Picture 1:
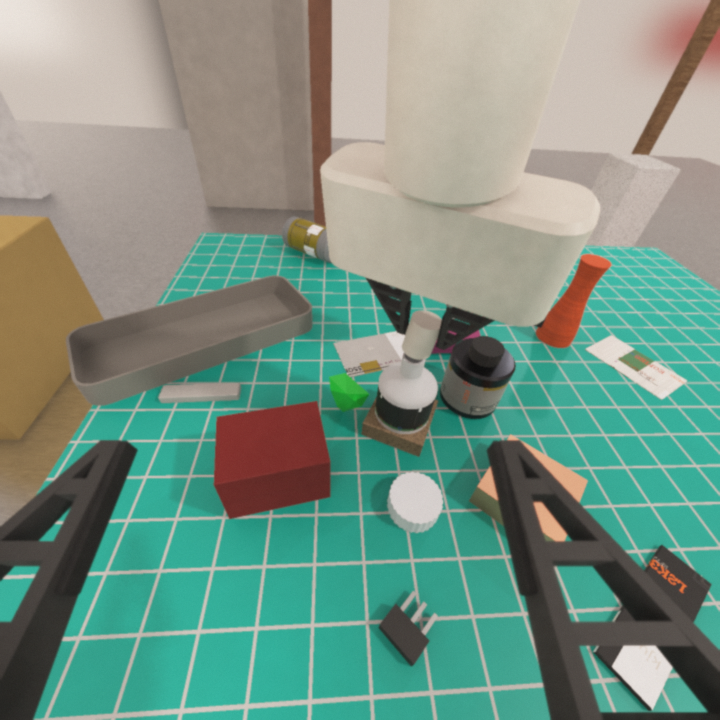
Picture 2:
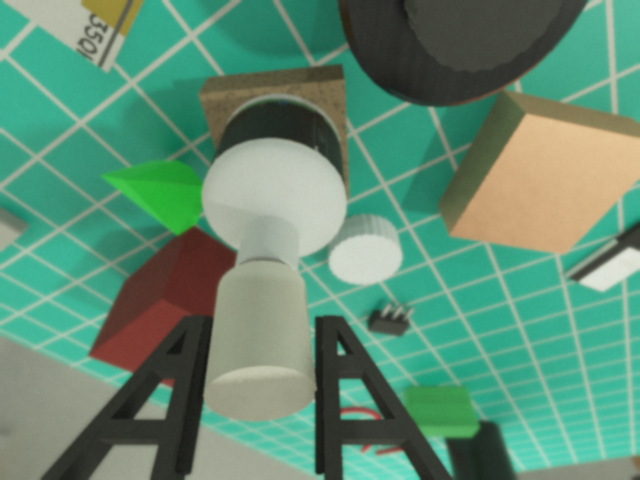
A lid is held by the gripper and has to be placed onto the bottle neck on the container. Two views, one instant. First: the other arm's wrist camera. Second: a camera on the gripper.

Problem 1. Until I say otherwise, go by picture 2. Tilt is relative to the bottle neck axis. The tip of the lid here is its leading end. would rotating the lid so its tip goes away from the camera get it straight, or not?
no

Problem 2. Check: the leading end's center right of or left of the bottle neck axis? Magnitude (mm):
0.4 mm left

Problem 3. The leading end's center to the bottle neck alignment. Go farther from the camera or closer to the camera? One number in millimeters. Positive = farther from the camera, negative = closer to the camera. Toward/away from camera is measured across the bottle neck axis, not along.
1.4

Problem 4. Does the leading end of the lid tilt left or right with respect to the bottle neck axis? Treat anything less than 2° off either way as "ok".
left

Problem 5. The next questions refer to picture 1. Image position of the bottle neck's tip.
(414, 356)

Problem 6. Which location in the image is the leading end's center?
(416, 349)

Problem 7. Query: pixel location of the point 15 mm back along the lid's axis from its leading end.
(422, 333)

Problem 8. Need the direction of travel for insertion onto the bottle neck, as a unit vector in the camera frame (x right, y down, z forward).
[-0.06, 0.73, 0.68]

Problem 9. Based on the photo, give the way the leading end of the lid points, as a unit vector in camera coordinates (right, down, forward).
[-0.18, 0.72, 0.67]

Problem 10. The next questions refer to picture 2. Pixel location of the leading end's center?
(262, 290)

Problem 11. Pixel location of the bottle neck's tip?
(265, 277)

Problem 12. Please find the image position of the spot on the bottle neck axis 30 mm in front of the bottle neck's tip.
(251, 388)

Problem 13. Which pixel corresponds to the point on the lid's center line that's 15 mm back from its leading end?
(261, 341)

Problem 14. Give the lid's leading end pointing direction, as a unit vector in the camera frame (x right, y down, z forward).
[-0.10, -0.64, 0.77]

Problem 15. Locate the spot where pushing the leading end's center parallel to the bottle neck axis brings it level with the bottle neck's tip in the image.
(264, 273)

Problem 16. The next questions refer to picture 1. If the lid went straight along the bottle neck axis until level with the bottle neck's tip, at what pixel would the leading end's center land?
(414, 355)
